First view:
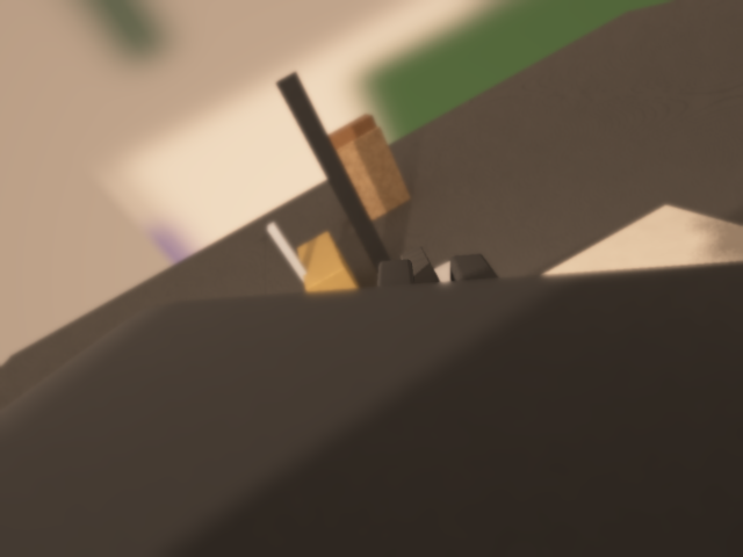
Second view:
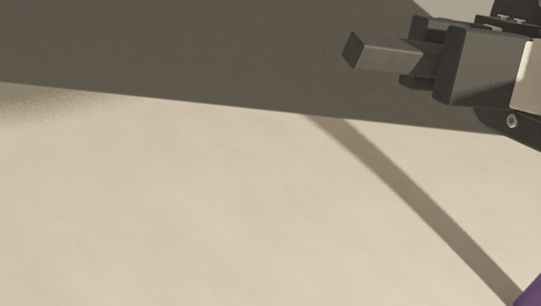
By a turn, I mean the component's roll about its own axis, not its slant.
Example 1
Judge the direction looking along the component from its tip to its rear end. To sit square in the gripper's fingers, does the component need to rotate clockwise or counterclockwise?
Counterclockwise

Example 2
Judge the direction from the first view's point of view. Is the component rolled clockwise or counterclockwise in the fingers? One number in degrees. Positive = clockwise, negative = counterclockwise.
-19.7

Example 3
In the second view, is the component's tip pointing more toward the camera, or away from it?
Toward

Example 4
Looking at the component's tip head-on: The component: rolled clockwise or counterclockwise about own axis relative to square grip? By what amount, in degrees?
19.7° clockwise

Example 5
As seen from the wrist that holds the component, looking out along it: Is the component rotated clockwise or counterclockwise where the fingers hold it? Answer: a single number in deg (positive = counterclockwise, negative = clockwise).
19.7
